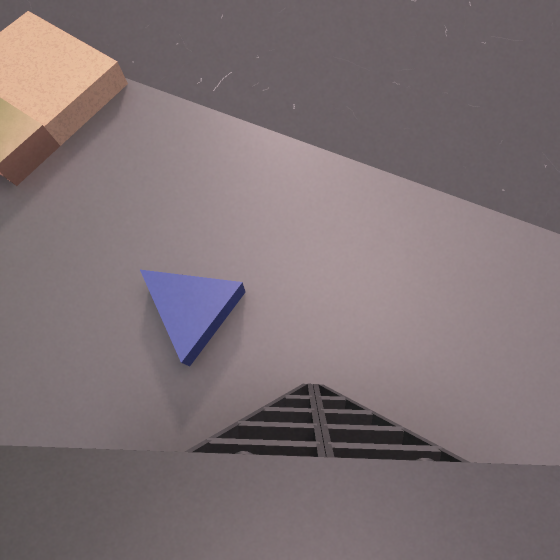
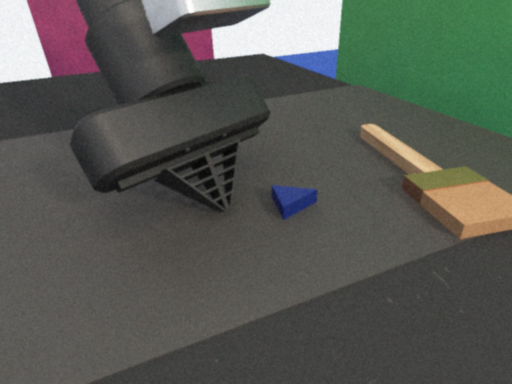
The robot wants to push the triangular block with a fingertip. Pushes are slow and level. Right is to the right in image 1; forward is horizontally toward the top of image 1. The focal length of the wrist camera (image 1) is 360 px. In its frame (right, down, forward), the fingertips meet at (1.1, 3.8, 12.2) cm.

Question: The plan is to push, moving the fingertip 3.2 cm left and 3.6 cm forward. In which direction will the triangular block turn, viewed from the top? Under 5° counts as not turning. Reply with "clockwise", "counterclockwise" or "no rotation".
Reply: counterclockwise

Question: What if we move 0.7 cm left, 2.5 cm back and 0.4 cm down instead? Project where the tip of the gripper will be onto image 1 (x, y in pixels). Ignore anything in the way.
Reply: (291, 471)

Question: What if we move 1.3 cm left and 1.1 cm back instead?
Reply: (274, 428)

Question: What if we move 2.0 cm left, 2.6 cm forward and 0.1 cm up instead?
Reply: (253, 316)

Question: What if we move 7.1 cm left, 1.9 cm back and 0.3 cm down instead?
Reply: (98, 454)

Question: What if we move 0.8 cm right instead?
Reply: (336, 392)
